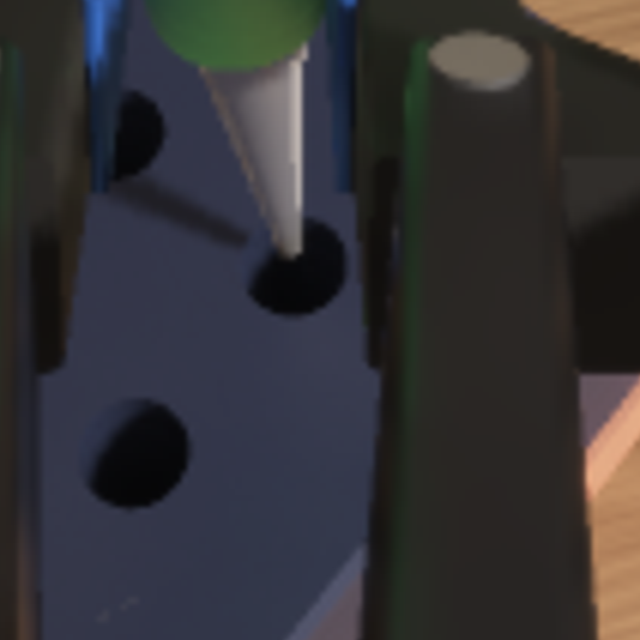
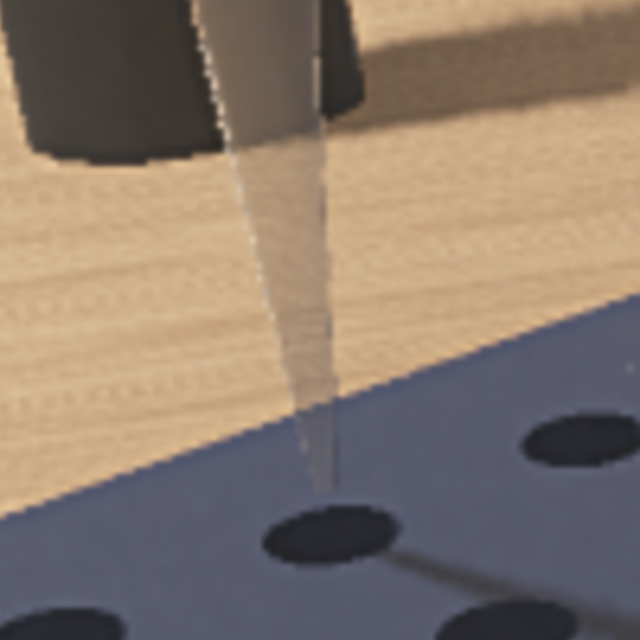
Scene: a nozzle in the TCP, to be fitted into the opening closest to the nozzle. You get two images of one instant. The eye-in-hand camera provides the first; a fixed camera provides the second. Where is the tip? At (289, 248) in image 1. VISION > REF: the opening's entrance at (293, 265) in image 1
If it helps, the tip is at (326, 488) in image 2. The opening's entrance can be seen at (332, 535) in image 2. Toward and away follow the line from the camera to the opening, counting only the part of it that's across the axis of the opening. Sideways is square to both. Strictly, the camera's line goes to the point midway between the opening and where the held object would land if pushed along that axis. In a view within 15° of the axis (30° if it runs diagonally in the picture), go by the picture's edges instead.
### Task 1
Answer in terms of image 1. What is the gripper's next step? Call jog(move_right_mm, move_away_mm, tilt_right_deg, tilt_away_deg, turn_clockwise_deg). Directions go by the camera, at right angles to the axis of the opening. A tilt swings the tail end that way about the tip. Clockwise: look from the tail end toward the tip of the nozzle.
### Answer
jog(0.1, 0.0, 0, 0, 0)
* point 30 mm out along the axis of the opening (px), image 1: (260, 97)
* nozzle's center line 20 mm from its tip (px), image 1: (267, 139)
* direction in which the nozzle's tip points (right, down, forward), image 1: [0.09, 0.51, 0.86]
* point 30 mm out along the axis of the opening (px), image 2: (269, 117)
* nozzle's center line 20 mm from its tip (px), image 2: (285, 210)
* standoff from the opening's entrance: 0.0035 m
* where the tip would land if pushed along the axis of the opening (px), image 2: (333, 535)
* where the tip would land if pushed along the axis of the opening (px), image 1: (292, 265)
